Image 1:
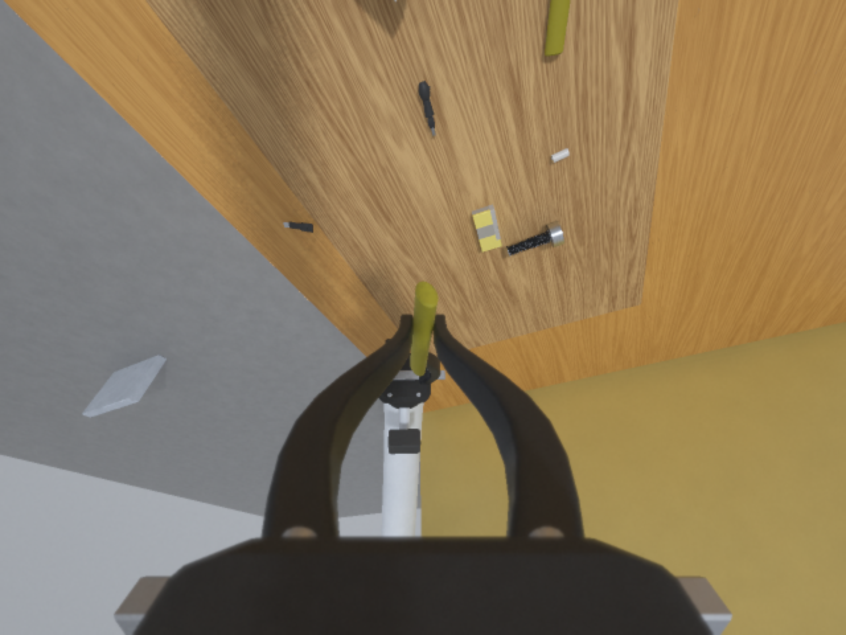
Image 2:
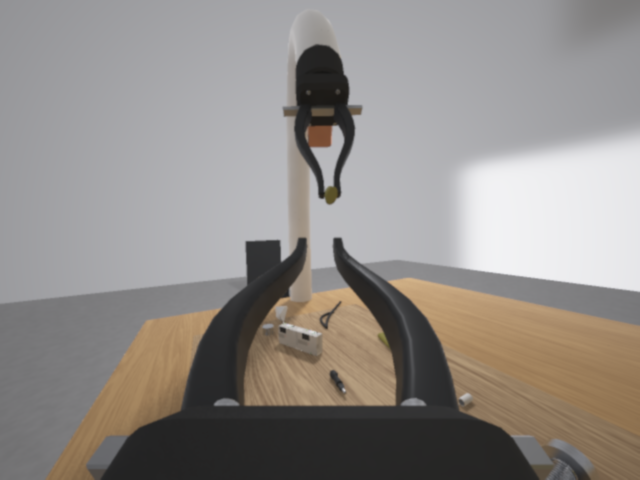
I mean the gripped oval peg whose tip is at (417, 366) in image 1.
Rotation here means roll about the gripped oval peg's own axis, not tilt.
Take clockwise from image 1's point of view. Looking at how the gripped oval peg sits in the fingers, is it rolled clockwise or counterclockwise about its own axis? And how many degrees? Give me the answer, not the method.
20° counterclockwise
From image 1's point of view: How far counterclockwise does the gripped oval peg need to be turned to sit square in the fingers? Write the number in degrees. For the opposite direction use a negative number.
-20
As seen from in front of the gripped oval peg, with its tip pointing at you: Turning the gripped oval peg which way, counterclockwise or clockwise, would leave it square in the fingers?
Counterclockwise
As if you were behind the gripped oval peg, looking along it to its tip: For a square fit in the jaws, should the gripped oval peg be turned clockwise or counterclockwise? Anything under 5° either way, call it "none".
Clockwise
